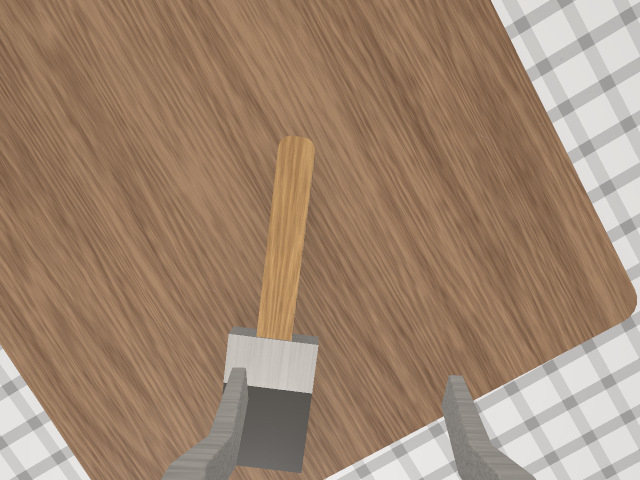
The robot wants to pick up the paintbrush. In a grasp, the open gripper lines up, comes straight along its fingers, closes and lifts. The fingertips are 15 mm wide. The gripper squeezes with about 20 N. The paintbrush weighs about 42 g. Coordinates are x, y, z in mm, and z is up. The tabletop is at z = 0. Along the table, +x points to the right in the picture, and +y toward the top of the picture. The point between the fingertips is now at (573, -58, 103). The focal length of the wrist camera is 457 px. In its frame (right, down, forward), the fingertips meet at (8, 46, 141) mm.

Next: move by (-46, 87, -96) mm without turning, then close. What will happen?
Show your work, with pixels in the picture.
Open fingertips: (181, 133) and (305, 138)
Their height above the table: 7 mm
Way in: a finger hits the paintbrush at (305, 157).
Answer: A finger hits the paintbrush on the way in.
